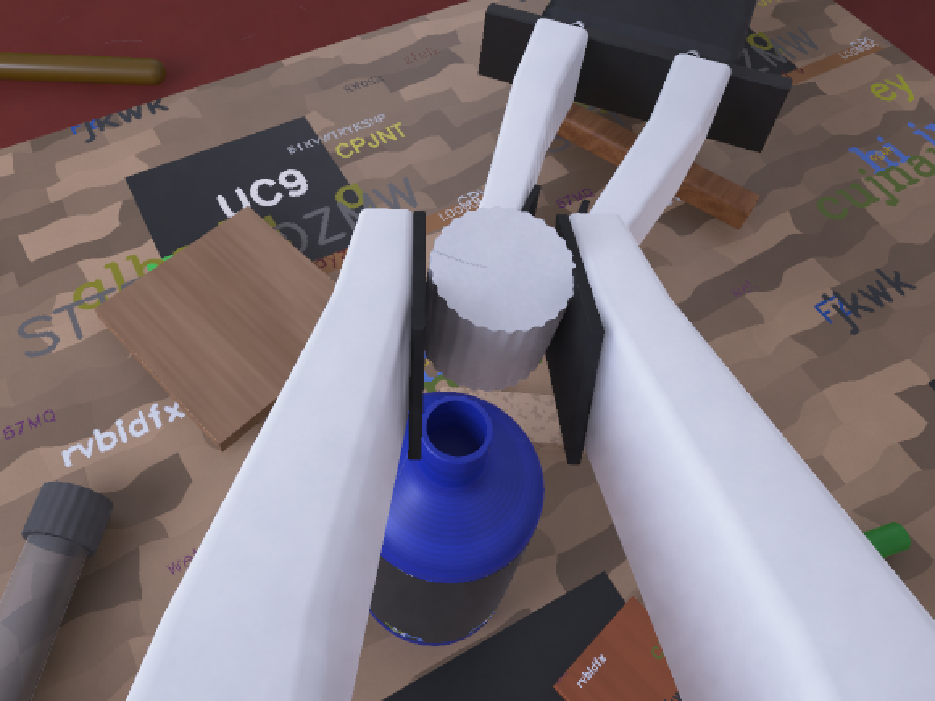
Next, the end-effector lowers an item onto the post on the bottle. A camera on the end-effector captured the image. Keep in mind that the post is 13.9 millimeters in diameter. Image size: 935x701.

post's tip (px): (456, 428)
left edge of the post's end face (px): (420, 420)
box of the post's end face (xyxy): [419, 394, 493, 463]
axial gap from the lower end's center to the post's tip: 36.3 mm
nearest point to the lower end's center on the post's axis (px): (476, 324)
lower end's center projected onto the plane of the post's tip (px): (461, 435)
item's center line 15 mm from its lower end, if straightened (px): (494, 273)

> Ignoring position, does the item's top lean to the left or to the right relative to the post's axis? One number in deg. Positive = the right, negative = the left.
3

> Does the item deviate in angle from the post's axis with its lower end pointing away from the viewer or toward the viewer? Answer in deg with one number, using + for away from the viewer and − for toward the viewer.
5

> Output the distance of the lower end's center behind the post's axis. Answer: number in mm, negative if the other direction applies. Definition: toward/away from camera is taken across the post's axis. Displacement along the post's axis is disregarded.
-1.2

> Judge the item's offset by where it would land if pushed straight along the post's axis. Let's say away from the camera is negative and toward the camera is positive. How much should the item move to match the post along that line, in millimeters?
-1.2 mm

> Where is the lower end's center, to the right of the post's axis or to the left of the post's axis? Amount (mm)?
right, 1.1 mm

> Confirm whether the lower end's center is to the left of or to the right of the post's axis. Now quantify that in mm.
right, 1.1 mm
